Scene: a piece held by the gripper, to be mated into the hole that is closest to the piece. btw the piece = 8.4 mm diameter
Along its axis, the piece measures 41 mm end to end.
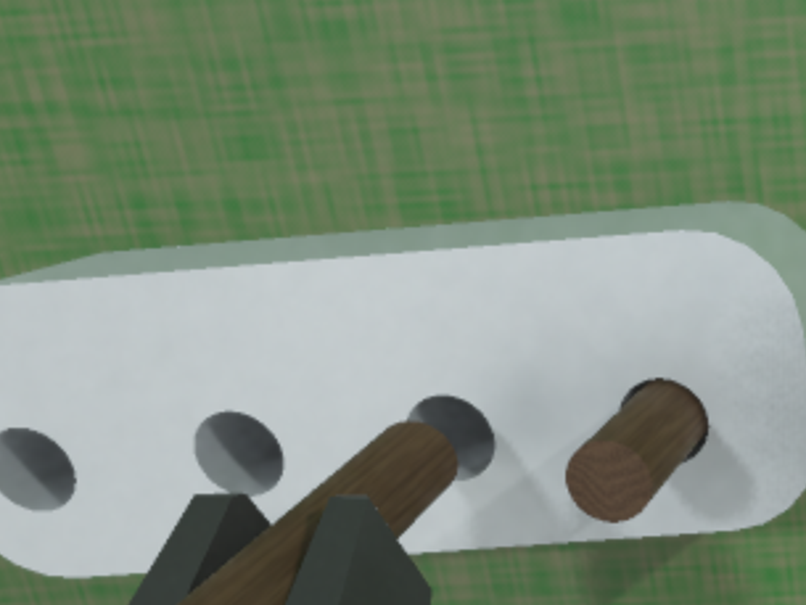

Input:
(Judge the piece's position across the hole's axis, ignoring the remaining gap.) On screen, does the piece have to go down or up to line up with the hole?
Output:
Down
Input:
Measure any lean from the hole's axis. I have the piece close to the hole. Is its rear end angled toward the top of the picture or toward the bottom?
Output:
Bottom
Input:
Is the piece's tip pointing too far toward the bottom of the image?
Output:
No
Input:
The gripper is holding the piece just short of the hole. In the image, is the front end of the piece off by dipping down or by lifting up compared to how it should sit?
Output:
up
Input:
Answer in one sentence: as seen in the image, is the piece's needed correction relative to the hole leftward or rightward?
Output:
Its needed correction is leftward.
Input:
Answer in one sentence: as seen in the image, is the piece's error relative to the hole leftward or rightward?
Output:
Its error is rightward.
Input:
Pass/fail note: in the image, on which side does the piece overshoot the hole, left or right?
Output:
Right
